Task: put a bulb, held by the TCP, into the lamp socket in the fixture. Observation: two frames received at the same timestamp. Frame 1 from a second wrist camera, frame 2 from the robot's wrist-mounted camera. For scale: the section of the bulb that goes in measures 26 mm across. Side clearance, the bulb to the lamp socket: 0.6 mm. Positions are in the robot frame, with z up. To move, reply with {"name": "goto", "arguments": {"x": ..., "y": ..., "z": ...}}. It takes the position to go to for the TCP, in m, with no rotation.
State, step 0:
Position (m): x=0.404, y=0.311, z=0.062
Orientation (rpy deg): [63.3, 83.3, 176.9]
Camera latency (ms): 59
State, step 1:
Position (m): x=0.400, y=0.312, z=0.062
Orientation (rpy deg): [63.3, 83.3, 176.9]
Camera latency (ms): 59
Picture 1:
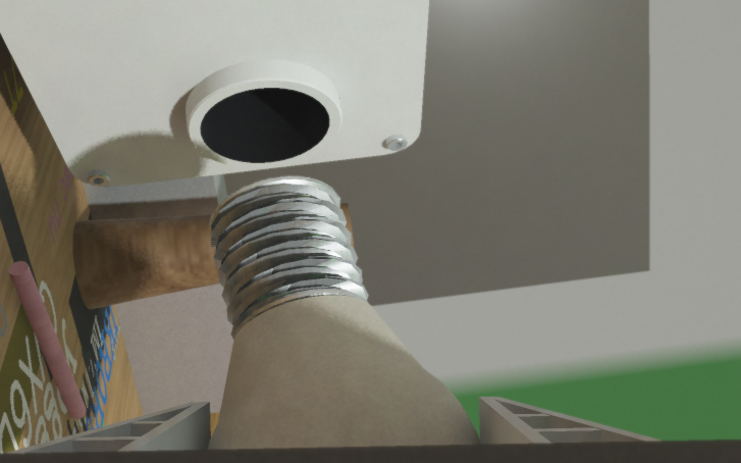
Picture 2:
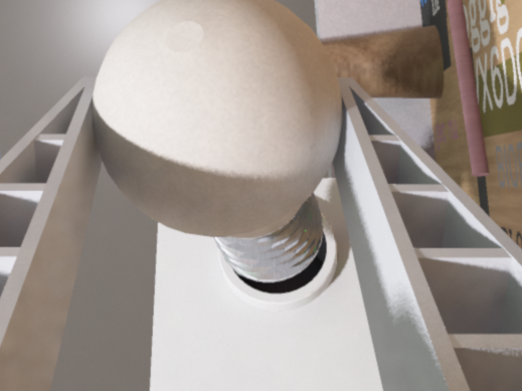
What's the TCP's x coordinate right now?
0.400
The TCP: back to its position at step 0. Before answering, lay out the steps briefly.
Now at x=0.400, y=0.312, z=0.062
Move by x=0.004, y=-0.001, z=0.000
x: 0.400 + 0.004 = 0.404
y: 0.312 - 0.001 = 0.311
z: 0.062 + 0.000 = 0.062
So: {"name": "goto", "arguments": {"x": 0.404, "y": 0.311, "z": 0.062}}
